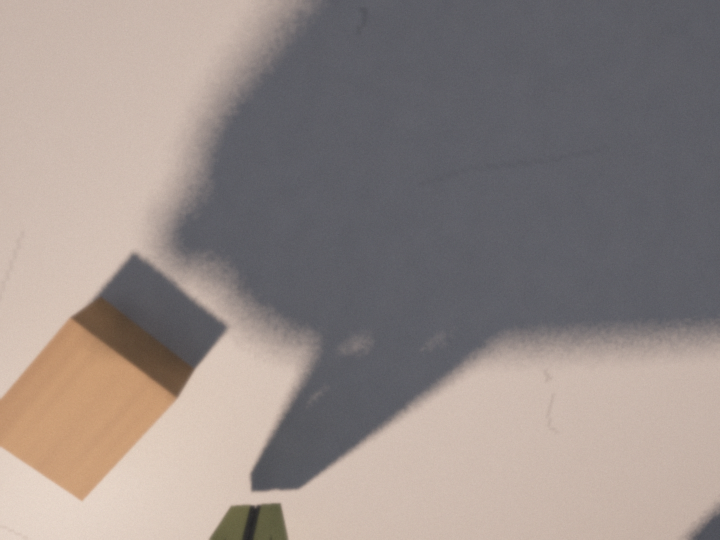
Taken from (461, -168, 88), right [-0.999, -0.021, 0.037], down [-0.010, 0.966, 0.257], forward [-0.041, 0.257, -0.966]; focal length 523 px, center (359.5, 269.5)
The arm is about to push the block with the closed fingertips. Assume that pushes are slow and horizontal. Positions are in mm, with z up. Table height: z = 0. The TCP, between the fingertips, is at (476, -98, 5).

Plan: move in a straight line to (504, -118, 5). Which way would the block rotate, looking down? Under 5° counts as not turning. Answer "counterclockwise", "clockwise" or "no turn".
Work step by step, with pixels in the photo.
The push goes from (256, 513) to (92, 417).
In the photo, it goes mostly left.
The center of mass is at (91, 397).
The push's line passes below the center of mass.
Pushing left, below the center of mass, turns it clockwise.
Answer: clockwise
